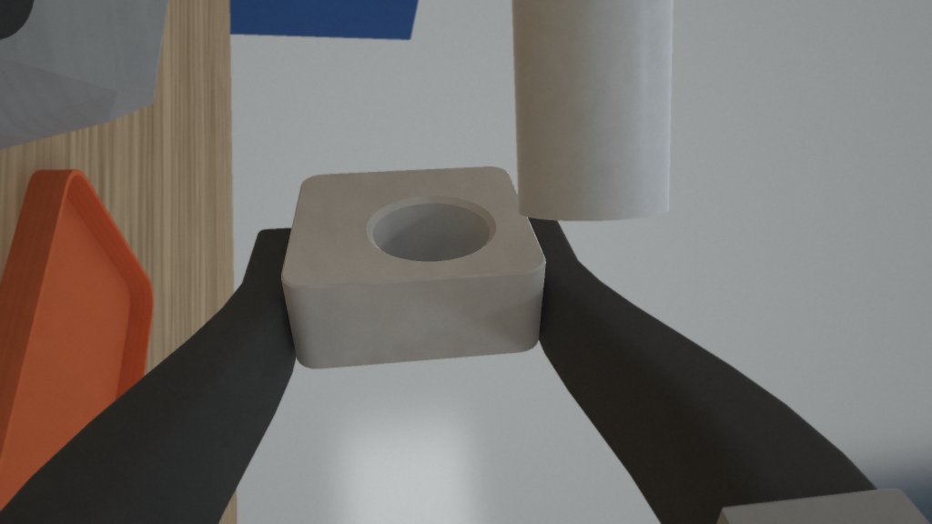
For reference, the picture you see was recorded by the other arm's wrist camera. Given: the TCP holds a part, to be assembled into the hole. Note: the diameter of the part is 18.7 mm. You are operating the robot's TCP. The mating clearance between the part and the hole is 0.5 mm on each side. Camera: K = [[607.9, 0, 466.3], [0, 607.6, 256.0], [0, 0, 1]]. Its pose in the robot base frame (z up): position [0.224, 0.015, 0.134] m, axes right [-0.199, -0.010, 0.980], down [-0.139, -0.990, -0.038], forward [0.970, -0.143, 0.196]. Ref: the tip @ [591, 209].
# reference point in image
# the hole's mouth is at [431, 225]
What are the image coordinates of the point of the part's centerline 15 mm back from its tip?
[591, 88]

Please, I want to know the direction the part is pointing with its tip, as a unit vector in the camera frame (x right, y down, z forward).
[0.05, 0.98, 0.21]

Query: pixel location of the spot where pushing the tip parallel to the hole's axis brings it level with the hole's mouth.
[579, 297]

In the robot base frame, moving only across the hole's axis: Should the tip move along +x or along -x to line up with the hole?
+x

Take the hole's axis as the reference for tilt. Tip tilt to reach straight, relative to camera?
21° away from the camera.

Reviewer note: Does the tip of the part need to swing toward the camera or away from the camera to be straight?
The tip needs to swing 21° away from the camera.

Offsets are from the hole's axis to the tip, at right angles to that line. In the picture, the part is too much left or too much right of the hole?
Too much right

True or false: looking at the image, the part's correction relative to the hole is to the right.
False

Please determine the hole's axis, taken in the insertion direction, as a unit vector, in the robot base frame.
[0.42, -0.91, 0.07]

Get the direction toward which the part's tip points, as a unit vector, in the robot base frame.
[0.06, -1.00, 0.05]

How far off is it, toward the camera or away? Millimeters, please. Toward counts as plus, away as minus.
+18.3 mm

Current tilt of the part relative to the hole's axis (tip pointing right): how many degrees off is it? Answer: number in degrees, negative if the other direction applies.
+5

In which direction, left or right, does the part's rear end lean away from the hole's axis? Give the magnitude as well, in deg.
5° left
